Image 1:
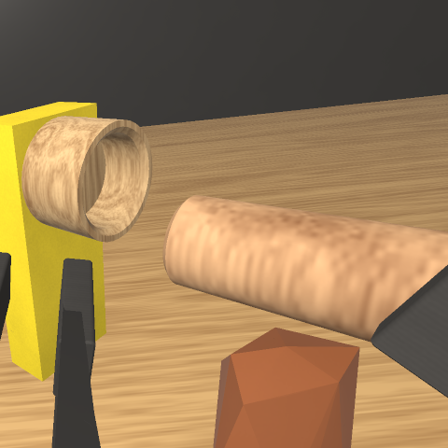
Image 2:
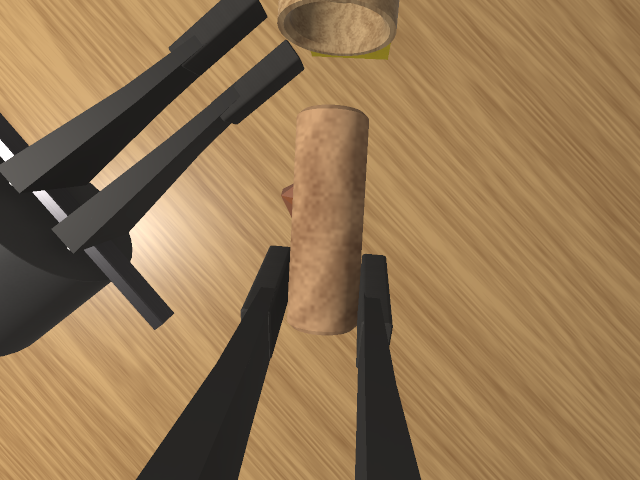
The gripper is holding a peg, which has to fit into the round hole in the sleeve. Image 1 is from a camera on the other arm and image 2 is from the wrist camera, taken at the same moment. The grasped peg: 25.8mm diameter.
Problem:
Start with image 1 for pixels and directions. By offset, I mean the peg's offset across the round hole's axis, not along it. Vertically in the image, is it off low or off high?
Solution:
Low
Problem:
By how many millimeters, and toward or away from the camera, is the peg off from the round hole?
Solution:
6 mm away from the camera.
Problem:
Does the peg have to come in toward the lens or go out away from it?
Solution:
in
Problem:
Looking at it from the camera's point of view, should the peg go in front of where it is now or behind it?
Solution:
front
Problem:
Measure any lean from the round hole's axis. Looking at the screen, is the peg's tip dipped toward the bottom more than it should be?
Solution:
Yes
